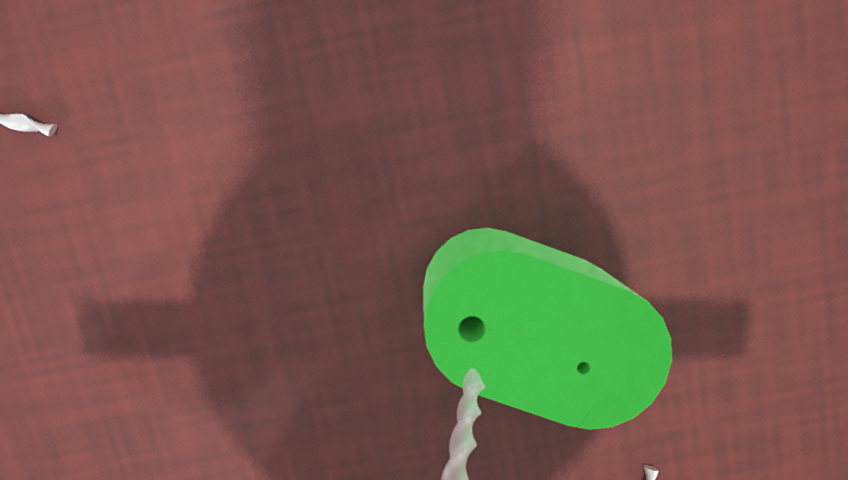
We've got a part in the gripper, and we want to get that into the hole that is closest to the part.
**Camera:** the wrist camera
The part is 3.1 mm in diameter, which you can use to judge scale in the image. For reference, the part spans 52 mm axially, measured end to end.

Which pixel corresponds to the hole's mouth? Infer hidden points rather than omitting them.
[471, 329]
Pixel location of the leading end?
[475, 377]
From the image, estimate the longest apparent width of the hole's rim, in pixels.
28 px
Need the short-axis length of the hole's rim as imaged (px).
26 px
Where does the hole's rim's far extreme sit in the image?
[475, 341]
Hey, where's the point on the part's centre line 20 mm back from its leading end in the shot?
[461, 452]
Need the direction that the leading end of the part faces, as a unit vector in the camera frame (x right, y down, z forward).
[0.17, -0.19, 0.97]
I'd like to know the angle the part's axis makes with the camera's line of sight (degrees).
25 deg
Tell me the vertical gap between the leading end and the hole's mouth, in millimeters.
6.5 mm
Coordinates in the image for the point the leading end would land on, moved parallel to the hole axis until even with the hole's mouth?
[471, 360]
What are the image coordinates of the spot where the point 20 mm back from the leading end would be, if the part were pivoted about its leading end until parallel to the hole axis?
[492, 451]
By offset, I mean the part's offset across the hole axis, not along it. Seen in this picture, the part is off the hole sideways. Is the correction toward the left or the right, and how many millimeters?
Toward the right, 1.2 mm
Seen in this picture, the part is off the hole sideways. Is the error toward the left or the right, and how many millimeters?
Toward the left, 1.2 mm
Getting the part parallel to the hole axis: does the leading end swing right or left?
left
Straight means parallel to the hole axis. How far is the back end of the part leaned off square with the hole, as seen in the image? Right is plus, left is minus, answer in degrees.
-10°
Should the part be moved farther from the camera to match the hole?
No
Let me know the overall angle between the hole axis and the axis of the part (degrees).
10 deg
